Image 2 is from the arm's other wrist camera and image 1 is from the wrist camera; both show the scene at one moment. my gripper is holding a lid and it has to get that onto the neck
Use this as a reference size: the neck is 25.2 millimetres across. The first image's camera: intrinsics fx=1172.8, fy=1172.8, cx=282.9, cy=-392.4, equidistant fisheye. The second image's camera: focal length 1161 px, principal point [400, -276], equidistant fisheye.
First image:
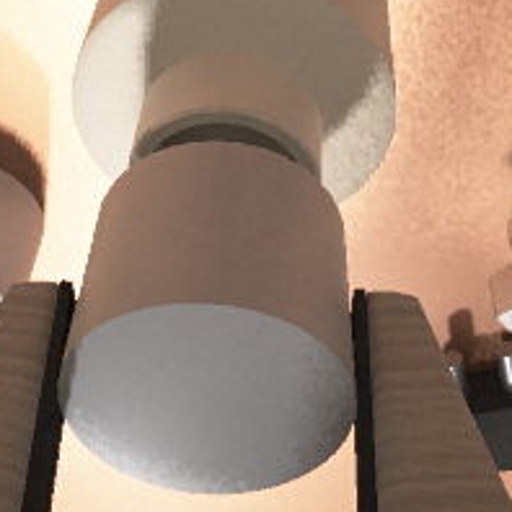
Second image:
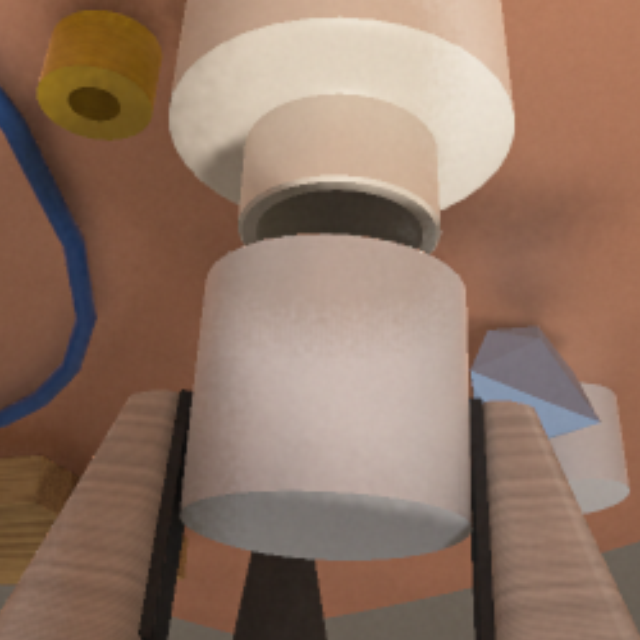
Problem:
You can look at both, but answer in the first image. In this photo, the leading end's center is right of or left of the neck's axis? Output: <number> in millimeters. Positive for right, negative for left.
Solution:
0
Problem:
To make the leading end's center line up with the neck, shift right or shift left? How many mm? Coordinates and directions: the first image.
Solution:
0 mm
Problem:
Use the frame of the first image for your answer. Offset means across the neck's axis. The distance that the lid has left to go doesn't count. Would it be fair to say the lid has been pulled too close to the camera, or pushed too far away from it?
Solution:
pushed
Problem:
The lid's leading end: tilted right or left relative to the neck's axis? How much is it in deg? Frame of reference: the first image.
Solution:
1° left
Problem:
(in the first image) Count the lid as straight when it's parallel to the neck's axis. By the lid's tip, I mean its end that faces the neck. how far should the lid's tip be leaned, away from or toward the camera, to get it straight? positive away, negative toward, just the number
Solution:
-4°
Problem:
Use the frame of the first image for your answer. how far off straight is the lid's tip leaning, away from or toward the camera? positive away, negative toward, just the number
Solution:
+4°
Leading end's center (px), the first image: [220, 238]
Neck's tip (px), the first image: [223, 184]
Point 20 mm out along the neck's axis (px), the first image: [210, 290]
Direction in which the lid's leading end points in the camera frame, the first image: [0.00, -0.13, 0.99]
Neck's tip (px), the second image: [339, 236]
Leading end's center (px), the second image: [335, 293]
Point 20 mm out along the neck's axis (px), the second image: [337, 378]
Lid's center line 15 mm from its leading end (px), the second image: [330, 408]
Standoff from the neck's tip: 9 mm
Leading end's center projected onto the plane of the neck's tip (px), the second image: [337, 230]
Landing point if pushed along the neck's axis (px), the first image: [225, 192]
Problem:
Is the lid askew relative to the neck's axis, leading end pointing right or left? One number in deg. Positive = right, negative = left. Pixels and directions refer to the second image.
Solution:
1
